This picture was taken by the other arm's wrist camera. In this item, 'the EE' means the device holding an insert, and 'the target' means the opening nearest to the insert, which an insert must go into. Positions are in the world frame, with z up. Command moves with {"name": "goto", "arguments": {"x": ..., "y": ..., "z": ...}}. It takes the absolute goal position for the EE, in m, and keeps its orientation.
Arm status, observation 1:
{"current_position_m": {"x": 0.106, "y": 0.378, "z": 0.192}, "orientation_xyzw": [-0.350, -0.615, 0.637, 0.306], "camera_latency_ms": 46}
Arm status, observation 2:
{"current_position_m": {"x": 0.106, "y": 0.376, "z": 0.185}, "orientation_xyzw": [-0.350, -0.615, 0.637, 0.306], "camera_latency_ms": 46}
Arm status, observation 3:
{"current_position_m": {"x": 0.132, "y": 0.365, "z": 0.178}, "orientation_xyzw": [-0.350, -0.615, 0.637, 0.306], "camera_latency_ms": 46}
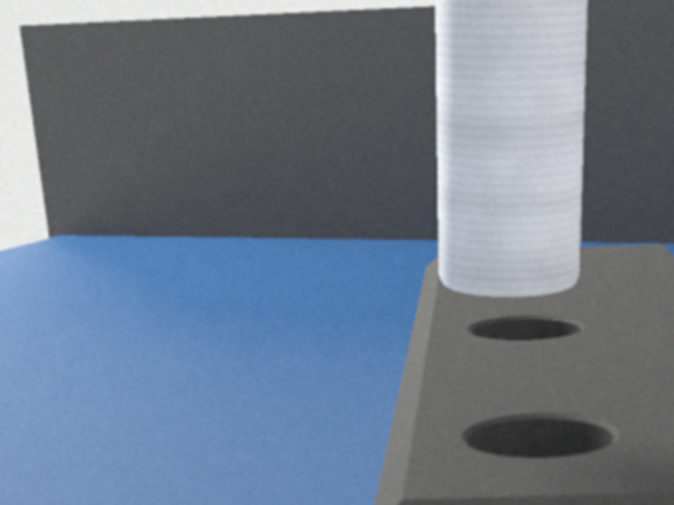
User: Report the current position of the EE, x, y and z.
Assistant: {"x": 0.132, "y": 0.365, "z": 0.178}

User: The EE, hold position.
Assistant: {"name": "goto", "arguments": {"x": 0.132, "y": 0.365, "z": 0.178}}
